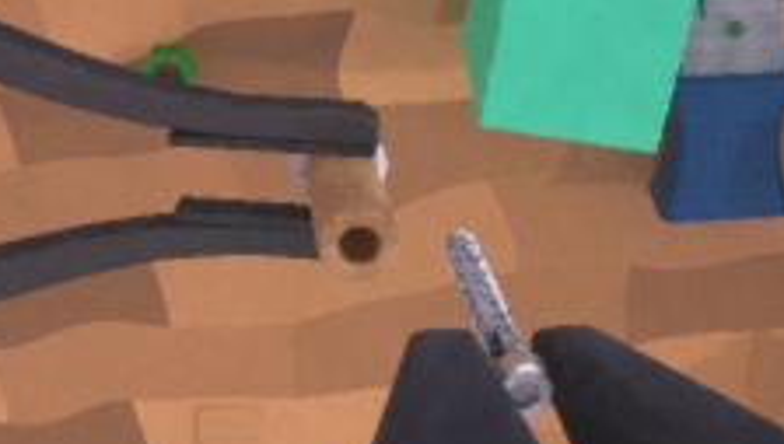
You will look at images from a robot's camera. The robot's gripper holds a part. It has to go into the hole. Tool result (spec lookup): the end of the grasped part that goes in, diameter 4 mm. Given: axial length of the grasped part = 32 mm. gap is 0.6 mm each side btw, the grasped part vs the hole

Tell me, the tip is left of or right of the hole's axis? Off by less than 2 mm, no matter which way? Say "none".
Right
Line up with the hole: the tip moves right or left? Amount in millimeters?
11.5 mm left
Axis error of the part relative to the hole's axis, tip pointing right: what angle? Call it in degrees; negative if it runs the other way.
-1
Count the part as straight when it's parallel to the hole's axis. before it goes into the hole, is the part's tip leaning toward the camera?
no
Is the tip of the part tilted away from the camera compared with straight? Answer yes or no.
yes
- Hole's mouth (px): [359, 247]
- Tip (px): [460, 246]
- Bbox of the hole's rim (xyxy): [337, 228, 380, 266]
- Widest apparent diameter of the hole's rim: 43 px
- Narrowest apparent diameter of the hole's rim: 38 px
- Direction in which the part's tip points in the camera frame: [-0.03, -0.49, 0.87]
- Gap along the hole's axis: 4.2 mm
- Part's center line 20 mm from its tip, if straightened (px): [495, 338]
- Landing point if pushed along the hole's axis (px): [454, 229]
